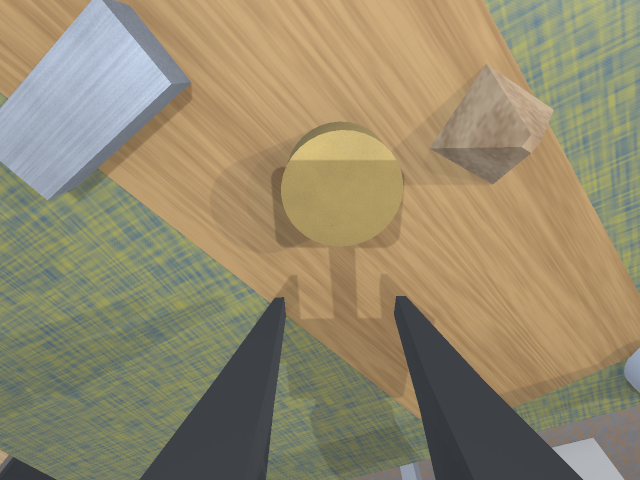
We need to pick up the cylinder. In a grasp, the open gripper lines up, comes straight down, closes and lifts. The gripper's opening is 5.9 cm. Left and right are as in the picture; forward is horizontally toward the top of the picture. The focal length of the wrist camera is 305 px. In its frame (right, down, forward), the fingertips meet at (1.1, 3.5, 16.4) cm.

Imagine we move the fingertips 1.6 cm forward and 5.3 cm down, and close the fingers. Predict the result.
A finger catches its edge, and pushes it aside.

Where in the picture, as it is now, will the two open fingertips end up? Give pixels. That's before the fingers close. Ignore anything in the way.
(292, 233) and (381, 232)

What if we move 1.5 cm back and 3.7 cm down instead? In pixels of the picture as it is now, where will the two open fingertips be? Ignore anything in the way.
(292, 286) and (380, 285)

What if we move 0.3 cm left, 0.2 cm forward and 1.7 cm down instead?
(283, 283) and (384, 282)
